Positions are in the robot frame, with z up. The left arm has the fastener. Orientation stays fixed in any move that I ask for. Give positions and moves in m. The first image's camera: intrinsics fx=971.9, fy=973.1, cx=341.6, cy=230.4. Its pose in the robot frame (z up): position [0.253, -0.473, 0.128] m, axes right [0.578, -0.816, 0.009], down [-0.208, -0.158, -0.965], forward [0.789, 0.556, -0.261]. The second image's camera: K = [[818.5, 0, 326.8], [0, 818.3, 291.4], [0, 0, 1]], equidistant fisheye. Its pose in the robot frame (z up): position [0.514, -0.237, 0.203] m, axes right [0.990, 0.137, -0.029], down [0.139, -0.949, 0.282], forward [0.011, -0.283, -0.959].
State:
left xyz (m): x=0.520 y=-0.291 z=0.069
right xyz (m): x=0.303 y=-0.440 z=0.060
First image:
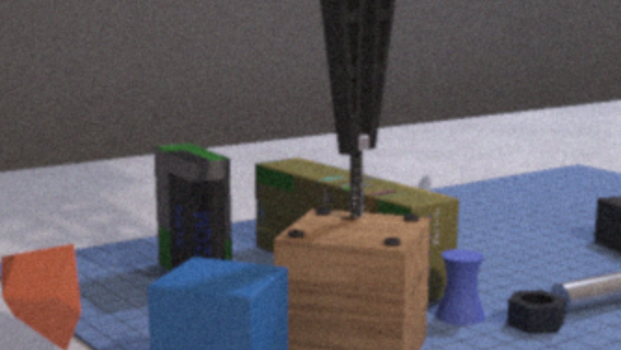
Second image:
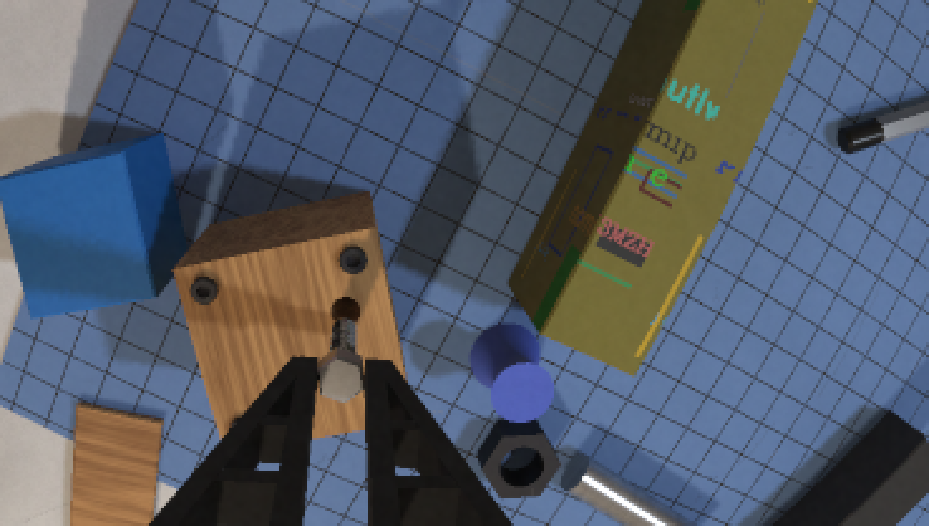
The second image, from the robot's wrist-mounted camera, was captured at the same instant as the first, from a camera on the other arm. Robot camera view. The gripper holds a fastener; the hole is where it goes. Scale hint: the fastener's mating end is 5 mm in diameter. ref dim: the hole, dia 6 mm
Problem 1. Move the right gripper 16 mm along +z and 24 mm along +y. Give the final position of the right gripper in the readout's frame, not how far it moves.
x=0.303 y=-0.416 z=0.076
